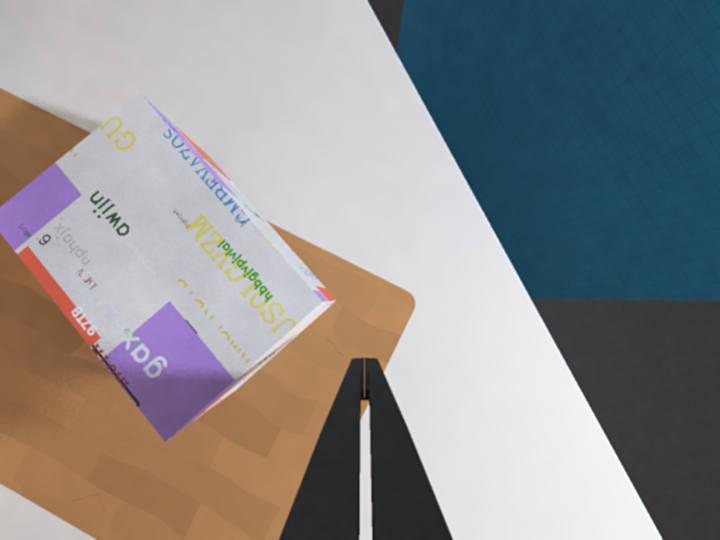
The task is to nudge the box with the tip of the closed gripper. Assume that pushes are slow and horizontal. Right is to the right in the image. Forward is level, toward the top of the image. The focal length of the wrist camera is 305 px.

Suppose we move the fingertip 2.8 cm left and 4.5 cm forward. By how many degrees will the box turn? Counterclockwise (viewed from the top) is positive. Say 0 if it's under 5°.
11
